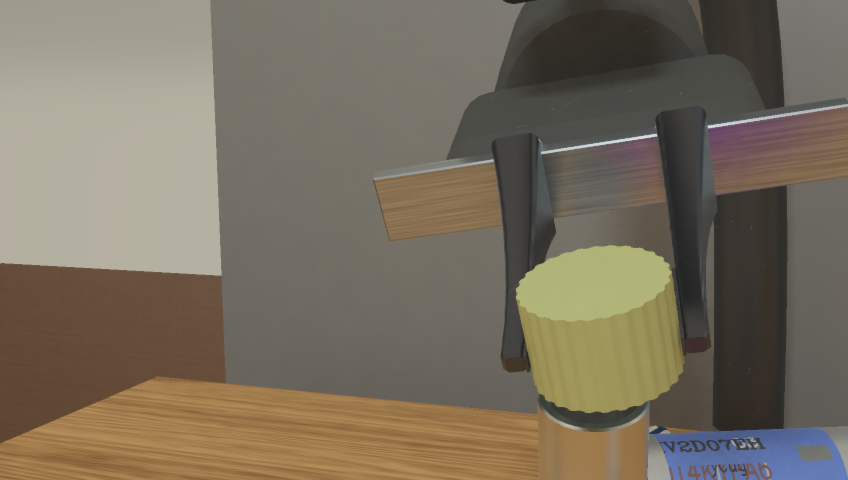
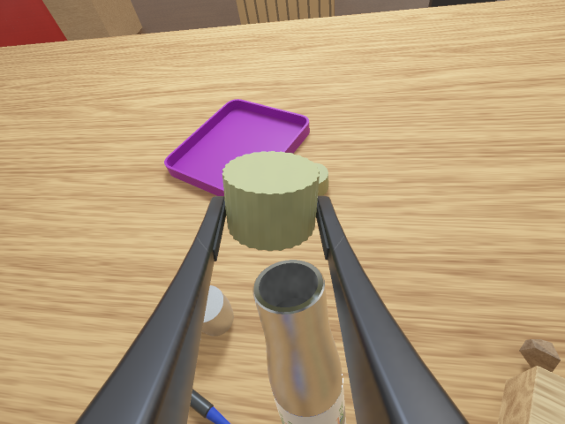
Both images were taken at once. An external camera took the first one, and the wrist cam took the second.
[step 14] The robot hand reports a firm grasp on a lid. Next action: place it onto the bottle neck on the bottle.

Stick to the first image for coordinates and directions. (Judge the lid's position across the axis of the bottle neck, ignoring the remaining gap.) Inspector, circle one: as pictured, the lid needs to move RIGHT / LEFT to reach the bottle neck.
Left

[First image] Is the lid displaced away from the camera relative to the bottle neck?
No

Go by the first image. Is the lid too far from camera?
No

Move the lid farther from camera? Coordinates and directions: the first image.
Yes

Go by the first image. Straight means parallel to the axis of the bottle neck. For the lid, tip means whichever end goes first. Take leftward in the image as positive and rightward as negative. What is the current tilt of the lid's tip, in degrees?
-9°

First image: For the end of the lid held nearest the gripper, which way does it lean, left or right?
left

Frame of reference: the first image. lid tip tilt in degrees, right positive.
9
